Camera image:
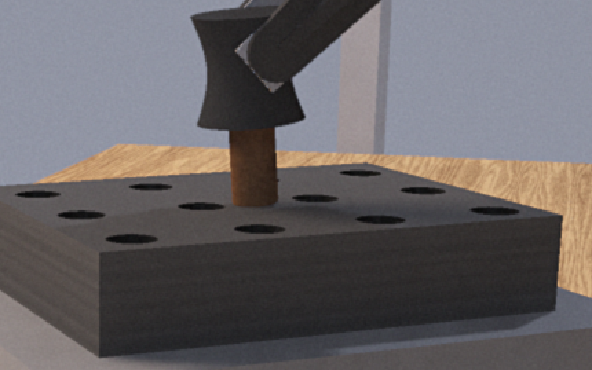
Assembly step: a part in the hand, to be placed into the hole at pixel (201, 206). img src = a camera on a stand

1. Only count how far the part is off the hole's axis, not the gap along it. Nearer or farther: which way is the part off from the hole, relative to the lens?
Farther

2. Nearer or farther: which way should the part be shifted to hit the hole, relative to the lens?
Nearer

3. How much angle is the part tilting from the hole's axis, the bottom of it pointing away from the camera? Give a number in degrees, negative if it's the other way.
2

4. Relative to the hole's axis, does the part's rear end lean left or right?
left

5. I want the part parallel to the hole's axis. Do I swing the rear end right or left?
right

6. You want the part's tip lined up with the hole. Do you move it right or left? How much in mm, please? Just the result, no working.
left, 13.9 mm

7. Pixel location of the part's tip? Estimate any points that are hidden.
(255, 202)

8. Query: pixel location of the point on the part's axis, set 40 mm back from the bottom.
(247, 46)

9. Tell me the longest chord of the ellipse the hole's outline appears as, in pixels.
48 px

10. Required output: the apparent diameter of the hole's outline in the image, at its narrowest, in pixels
8 px

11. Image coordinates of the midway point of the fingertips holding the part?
(240, 66)

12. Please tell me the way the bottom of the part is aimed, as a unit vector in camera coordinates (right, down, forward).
[0.09, 0.95, 0.31]

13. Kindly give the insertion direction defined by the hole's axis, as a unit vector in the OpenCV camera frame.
[0.00, 0.96, 0.28]

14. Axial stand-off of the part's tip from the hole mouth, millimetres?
0.7 mm

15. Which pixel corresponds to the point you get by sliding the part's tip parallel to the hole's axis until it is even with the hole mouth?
(255, 204)

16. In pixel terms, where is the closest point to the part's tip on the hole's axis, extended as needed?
(201, 203)
